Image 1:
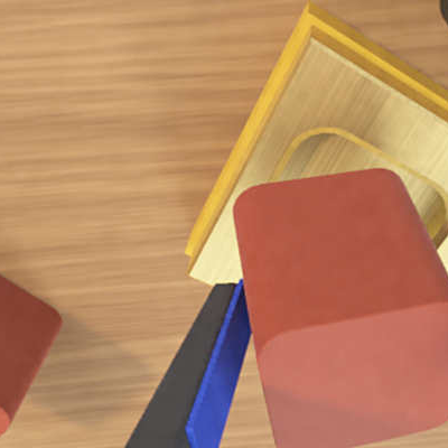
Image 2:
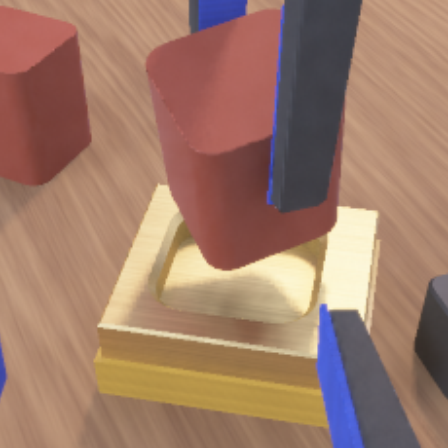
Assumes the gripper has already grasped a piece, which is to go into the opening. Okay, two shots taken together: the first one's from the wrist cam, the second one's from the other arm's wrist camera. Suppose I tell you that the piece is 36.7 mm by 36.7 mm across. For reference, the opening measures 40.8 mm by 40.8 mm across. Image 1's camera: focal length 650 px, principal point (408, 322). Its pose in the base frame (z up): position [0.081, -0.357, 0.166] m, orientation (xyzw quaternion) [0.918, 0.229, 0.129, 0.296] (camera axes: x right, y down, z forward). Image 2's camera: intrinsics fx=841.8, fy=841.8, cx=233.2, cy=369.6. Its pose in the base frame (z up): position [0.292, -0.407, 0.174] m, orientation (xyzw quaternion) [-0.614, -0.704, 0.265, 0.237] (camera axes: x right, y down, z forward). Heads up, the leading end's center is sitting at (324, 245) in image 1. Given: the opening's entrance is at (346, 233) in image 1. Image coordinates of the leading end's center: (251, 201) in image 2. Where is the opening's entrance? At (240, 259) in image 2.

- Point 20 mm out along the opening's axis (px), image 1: (349, 277)
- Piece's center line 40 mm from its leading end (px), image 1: (366, 380)
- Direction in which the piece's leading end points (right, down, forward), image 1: [-0.28, -0.69, 0.66]
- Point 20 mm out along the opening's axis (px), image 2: (241, 198)
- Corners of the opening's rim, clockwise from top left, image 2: (183, 204), (324, 221), (305, 322), (147, 300)
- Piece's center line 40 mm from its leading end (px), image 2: (243, 82)
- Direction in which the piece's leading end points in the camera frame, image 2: [0.06, 0.48, 0.88]
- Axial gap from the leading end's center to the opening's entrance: 14.0 mm
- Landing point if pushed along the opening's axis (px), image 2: (250, 243)
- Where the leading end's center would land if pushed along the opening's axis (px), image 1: (325, 215)
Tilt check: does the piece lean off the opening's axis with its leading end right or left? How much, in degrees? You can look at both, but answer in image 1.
Left, 10.7°
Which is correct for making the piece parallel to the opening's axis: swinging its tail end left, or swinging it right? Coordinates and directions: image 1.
Left
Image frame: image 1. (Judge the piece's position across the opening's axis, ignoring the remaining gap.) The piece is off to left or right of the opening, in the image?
Left
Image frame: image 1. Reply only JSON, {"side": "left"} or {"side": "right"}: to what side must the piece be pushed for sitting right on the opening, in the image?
{"side": "right"}
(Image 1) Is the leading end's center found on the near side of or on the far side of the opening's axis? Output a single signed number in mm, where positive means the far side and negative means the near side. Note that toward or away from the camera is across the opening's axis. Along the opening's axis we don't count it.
-4.8
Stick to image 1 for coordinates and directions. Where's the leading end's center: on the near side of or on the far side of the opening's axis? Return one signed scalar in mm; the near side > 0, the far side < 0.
4.8
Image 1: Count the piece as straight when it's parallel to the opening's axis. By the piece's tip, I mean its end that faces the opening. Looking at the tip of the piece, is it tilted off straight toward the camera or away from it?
Toward
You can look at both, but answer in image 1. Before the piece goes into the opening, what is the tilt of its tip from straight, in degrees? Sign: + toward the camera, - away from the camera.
+8.4°
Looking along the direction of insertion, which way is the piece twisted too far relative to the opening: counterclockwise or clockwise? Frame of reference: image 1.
counterclockwise
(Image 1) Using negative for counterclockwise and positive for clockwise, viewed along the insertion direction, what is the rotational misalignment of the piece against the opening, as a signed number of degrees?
-33.6°
